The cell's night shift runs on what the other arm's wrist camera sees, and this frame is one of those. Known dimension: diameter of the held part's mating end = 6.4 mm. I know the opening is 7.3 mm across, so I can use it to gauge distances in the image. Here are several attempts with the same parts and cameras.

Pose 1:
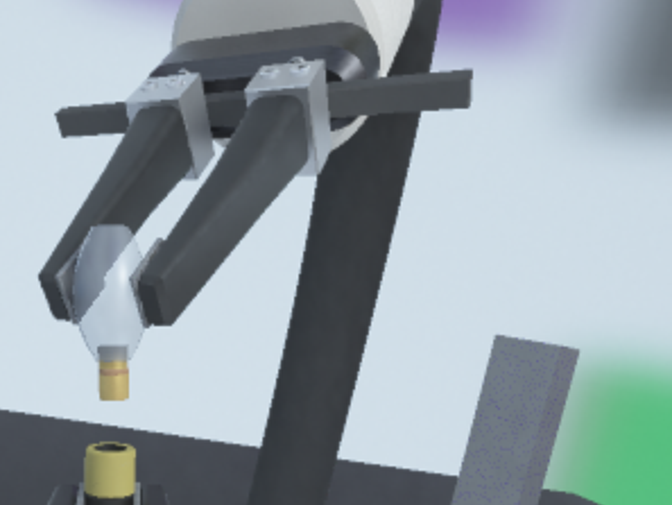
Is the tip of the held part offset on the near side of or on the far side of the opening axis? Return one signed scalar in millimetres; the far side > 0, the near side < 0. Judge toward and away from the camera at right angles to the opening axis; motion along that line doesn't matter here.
1.3

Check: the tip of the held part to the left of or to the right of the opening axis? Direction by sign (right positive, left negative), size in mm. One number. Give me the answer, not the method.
0.6

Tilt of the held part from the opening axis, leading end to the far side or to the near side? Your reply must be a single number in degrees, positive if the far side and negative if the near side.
-2

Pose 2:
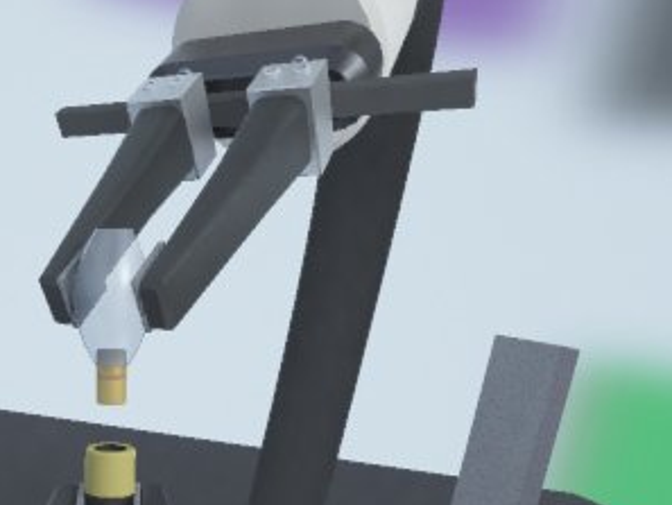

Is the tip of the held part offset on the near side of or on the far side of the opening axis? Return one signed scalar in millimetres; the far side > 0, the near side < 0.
0.0

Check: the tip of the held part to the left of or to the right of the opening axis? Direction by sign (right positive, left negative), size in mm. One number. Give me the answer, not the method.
0.0

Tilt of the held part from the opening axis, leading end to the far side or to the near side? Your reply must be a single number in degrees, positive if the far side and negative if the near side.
0

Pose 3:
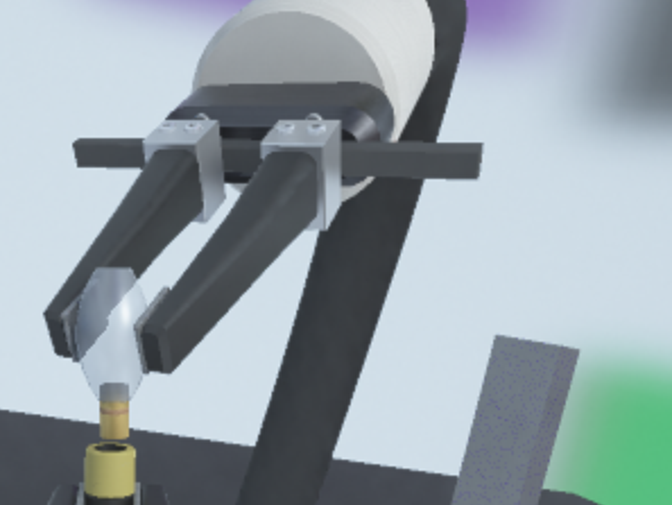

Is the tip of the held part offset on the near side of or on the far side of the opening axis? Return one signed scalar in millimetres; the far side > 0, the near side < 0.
4.0

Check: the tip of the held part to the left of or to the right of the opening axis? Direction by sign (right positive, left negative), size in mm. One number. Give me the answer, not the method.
0.9

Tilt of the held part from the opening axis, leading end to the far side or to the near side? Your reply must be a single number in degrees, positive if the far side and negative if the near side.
2

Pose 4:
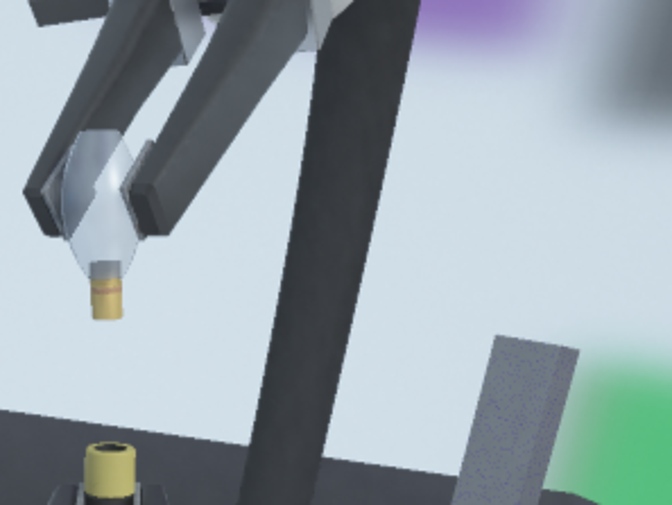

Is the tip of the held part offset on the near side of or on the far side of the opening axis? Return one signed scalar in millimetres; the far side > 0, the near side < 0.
-3.6

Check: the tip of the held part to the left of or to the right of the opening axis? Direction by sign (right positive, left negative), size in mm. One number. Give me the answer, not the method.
-1.0

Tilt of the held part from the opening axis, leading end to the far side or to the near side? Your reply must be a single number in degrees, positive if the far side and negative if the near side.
6

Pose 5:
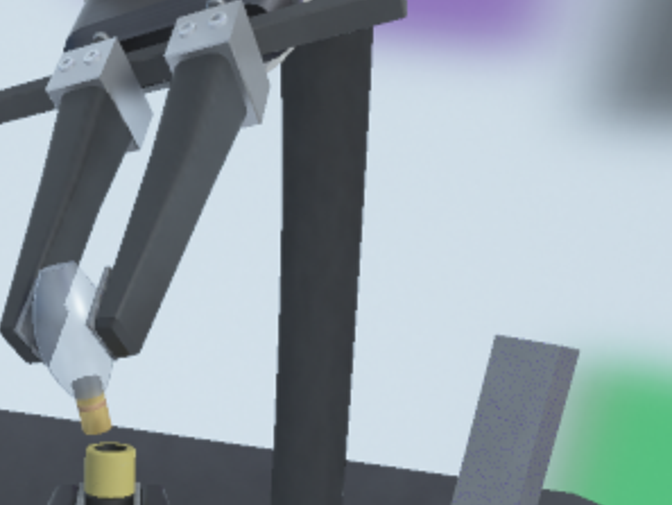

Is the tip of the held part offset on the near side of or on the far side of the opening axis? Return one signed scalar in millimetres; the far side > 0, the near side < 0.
3.4

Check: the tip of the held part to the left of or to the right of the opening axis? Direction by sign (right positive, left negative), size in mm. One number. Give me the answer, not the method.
-2.8

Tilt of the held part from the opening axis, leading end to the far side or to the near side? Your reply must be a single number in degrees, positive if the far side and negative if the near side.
9

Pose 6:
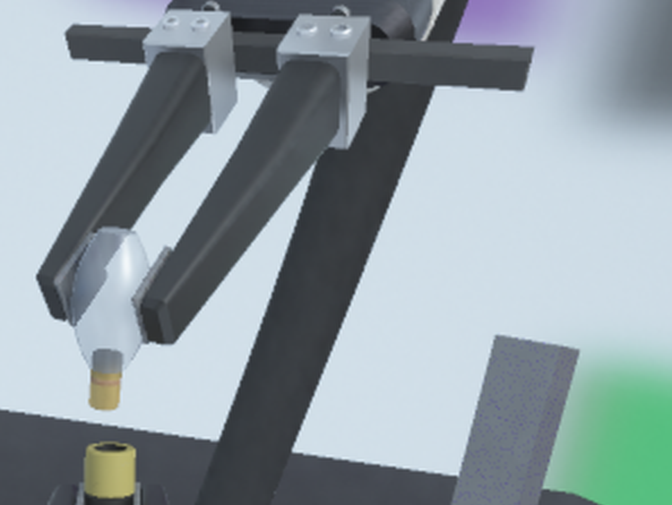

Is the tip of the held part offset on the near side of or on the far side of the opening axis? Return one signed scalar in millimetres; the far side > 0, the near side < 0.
-2.5

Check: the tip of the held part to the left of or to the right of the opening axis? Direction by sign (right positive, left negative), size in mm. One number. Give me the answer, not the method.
-1.6

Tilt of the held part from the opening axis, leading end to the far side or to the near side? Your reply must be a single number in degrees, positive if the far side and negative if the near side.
12

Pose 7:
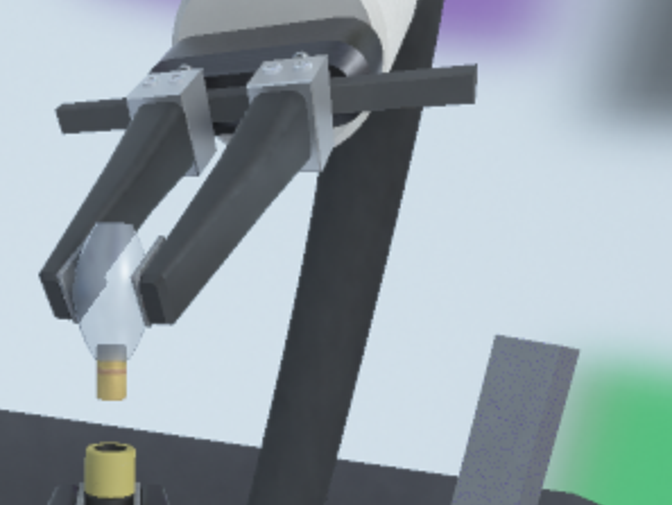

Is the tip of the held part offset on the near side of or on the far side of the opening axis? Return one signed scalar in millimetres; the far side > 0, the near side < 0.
0.0

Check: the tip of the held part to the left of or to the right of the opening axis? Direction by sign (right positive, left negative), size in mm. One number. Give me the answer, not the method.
0.0

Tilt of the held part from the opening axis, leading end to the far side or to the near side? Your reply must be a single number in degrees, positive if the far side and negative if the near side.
0
